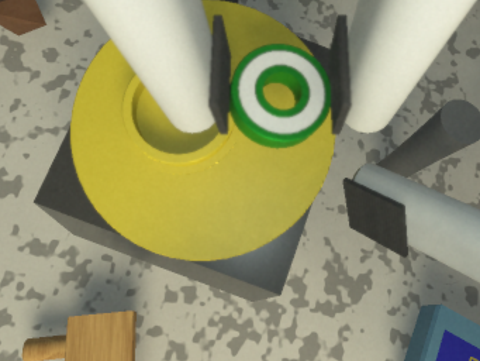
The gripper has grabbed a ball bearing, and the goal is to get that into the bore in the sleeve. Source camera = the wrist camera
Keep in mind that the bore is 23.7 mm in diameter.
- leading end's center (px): (276, 100)
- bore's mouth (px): (179, 106)
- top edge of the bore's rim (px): (181, 61)
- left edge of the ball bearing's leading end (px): (227, 98)
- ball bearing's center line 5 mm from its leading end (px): (280, 93)
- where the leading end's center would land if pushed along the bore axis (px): (273, 106)
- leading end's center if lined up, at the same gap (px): (176, 100)
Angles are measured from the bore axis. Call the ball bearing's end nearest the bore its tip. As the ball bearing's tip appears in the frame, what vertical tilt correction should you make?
Tip tilted up
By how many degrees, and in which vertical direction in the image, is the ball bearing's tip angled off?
7° down
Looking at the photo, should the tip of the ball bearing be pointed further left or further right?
It should be pointed further right.
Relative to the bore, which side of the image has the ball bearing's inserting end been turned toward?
Left
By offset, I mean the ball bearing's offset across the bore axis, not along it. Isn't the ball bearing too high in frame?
Yes
